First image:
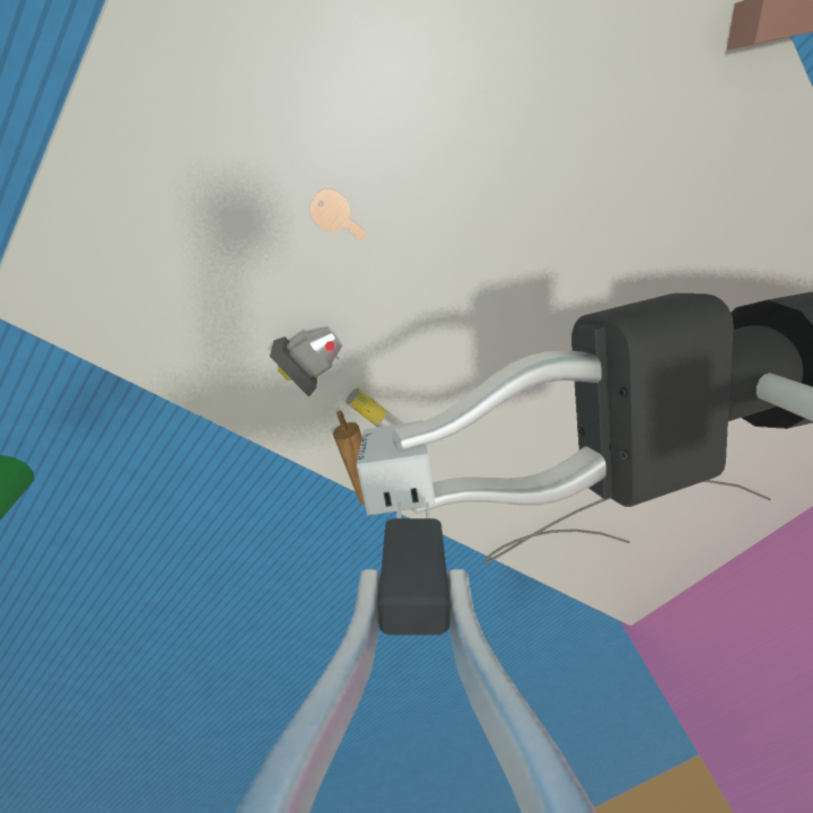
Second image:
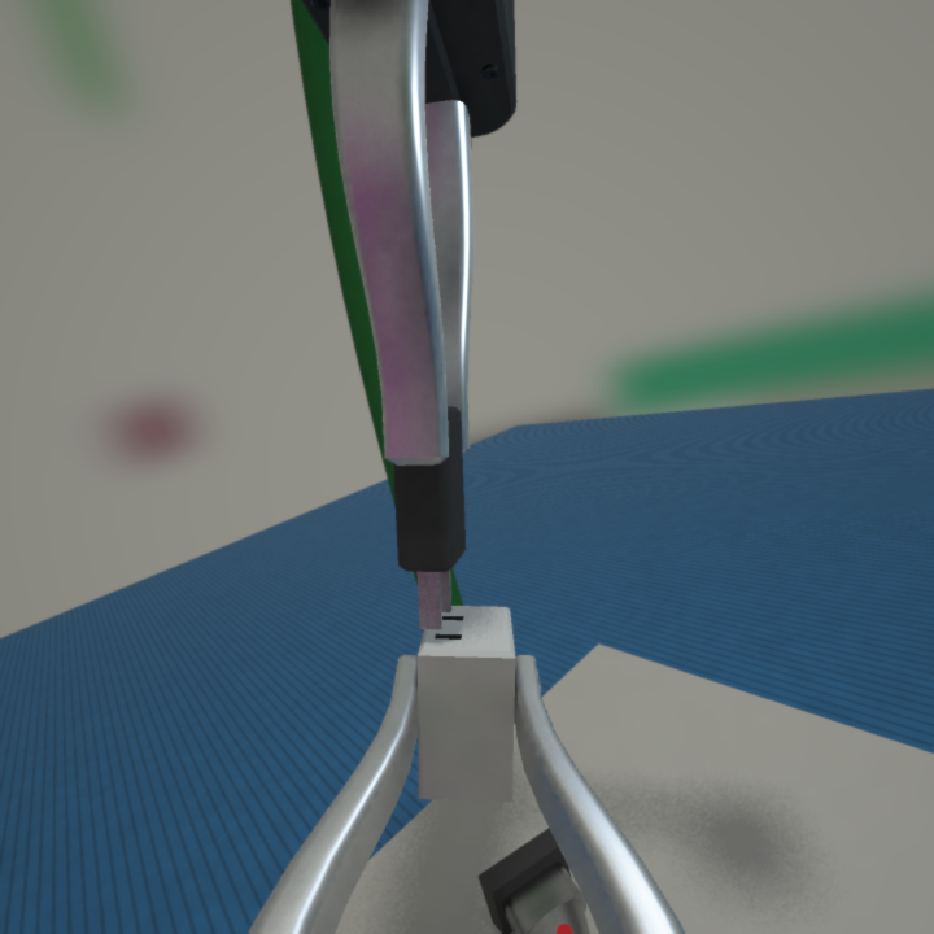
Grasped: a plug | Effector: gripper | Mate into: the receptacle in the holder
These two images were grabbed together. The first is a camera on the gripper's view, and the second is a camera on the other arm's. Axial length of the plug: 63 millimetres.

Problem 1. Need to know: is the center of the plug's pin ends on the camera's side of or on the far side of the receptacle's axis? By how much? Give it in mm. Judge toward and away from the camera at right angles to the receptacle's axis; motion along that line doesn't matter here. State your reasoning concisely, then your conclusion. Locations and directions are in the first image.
The first image: tip at [413, 507], receptacle at [401, 497]
The second image: tip at [436, 620], receptacle at [449, 627]
Let g be the gap along the axis, d the offset away from the first image's camera, and s the offset to the right in the first image
s ≈ 5.5 mm
In the first image it looks 4.6 mm out along the axis: 0.5 g + 0.86 d - 0.02 s = 4.6
In the second image it looks 1.9 mm out along the axis: 0.9 g + 0.08 d - 0.42 s = 1.9
Solving: g = 4.4 mm, d = 2.9 mm
Answer: far side, 2.9 mm

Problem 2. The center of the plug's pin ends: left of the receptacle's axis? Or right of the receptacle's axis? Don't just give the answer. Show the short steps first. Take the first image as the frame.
Tip at [413, 507], receptacle at [401, 497]
Gap along the axis ≈ 4.4 mm
Pushed straight in, it lands at [413, 502]
Its miss has a component of 11.7 px right
Scale that way ≈ 2.14 px/mm
Offset = 11.7 / 2.14 = 5.5 mm
Answer: right

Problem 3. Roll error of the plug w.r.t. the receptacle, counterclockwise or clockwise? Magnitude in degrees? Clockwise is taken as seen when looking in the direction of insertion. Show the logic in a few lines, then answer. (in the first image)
Across its tip, its midline runs from [397, 507] to [428, 507]
Matched to the receptacle, that would run from [398, 509] to [428, 505]
So it's rolled about 8° clockwise
Answer: clockwise, 8°

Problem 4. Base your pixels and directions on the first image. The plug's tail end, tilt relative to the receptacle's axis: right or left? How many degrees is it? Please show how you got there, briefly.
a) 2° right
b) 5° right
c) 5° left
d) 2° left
Tip at [413, 507]
50 mm back along its center line: [413, 590]
If it were straight, that would be at [417, 584]
The difference has a component of 4.2 px left
At about 2.86 px/mm, that's 4.2 / 2.86 = 1.5 mm
Its tail end leans asin(1.5 / 50) = 2° that way, so its tip points right
Answer: d

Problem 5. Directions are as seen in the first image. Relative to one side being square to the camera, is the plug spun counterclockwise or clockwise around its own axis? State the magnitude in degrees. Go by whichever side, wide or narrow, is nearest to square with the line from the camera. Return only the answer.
0°

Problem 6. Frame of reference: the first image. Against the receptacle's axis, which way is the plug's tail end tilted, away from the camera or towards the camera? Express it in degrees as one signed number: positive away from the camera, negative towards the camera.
3
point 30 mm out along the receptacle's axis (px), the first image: [401, 535]
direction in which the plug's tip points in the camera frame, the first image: [0.01, -0.36, 0.93]
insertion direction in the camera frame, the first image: [-0.02, -0.31, 0.95]
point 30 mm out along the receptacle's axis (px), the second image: [450, 532]
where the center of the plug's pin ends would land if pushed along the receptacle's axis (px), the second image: [436, 634]

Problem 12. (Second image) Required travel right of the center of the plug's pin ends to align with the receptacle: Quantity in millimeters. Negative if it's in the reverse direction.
4.0

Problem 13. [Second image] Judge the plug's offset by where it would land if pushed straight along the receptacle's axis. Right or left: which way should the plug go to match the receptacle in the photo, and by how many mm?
Right, 4.0 mm

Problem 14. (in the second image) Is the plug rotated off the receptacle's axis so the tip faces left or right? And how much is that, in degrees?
right, 2°

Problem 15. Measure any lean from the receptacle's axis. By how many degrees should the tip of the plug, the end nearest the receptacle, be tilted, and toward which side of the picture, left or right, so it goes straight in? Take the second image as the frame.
2° to the left
